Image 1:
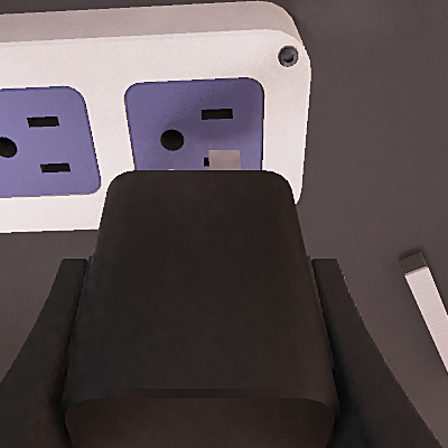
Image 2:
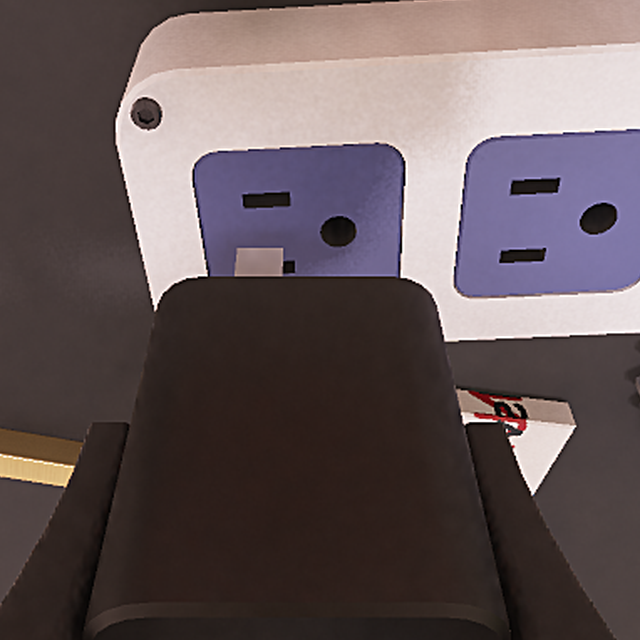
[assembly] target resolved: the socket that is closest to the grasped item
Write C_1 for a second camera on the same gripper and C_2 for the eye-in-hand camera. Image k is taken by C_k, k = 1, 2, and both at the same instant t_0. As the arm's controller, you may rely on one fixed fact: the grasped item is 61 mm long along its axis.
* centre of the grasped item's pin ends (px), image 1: (199, 176)
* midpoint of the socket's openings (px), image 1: (196, 139)
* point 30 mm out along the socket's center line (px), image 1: (194, 213)
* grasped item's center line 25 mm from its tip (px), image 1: (199, 255)
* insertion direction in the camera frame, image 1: [0.01, -0.63, 0.77]
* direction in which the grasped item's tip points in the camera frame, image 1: [0.00, -0.67, 0.74]
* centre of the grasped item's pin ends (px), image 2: (297, 289)
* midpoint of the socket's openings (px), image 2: (301, 233)
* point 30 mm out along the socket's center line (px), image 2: (304, 360)
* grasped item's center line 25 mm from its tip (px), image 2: (297, 406)
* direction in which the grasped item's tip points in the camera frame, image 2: [0.00, -0.67, 0.74]
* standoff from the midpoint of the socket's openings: 15.5 mm
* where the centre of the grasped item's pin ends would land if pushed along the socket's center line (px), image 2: (296, 229)
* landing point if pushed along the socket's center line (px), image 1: (200, 142)
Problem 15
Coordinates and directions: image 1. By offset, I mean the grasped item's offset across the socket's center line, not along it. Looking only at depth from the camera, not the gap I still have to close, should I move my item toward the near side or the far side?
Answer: Toward the near side.
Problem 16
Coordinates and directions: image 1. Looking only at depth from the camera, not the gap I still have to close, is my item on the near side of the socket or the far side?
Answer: It's on the far side.
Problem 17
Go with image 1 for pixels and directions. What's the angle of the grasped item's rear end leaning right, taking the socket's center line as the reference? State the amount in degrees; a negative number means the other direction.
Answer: 1
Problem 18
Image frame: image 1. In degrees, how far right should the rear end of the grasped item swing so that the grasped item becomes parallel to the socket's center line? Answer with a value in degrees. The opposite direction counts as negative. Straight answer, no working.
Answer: -1
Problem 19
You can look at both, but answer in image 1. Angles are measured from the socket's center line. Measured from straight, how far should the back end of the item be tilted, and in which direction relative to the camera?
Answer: 3°, toward the camera
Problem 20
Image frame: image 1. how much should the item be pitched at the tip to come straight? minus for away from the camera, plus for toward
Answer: -3°
